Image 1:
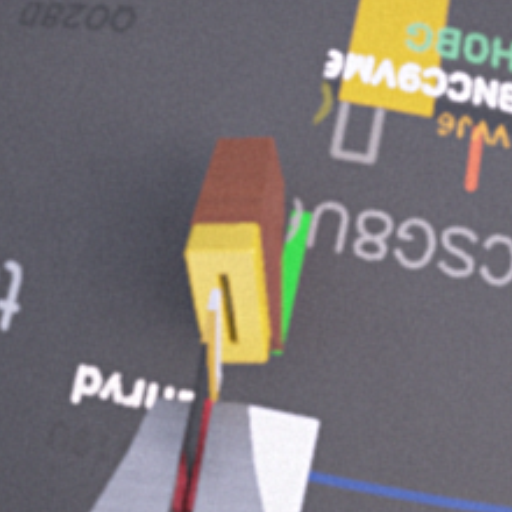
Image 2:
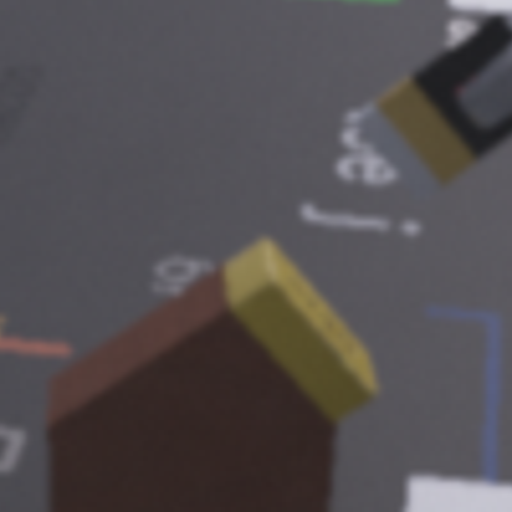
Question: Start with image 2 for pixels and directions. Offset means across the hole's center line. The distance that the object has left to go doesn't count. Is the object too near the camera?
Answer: Yes
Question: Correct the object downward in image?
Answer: Yes
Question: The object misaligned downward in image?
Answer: No
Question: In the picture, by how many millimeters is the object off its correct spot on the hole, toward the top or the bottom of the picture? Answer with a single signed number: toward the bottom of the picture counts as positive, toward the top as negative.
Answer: -13 mm
